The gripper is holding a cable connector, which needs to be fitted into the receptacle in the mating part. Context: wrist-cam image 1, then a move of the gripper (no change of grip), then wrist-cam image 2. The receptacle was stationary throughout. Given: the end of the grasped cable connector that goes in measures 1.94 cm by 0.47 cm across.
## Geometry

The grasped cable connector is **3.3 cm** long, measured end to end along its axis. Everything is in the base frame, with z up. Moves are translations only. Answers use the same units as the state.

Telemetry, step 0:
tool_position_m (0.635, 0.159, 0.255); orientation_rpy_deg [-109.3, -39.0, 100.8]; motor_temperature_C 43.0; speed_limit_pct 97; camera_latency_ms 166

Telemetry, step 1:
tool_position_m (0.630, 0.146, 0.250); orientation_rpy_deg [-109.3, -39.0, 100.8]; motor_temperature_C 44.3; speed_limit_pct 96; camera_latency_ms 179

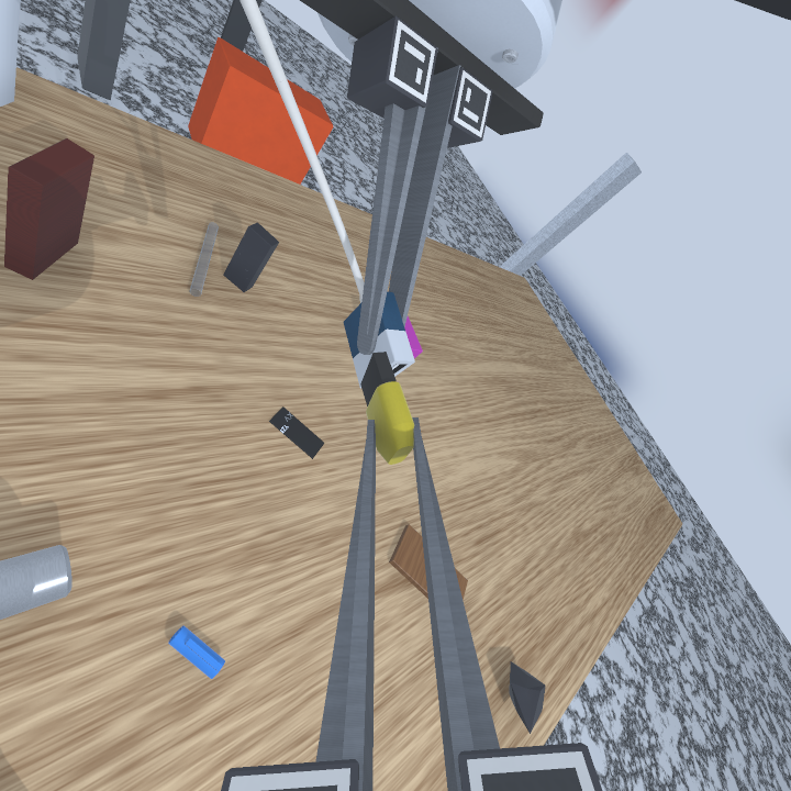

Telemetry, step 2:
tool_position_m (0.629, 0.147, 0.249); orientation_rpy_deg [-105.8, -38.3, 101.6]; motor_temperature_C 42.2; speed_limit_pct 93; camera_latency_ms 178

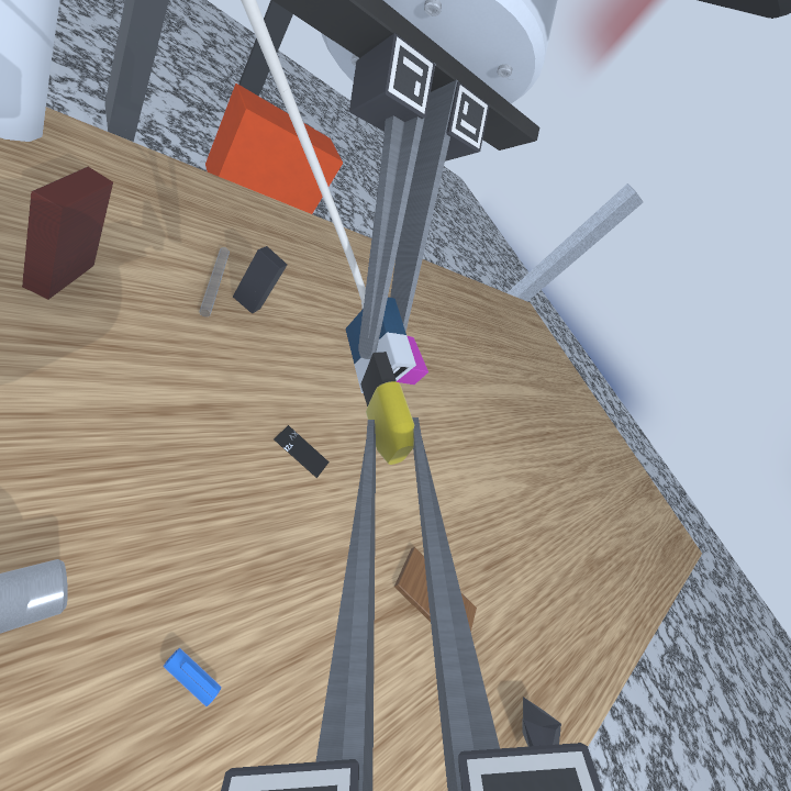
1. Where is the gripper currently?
(0.629, 0.147, 0.249)
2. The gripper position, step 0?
(0.635, 0.159, 0.255)
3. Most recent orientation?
[-105.8, -38.3, 101.6]
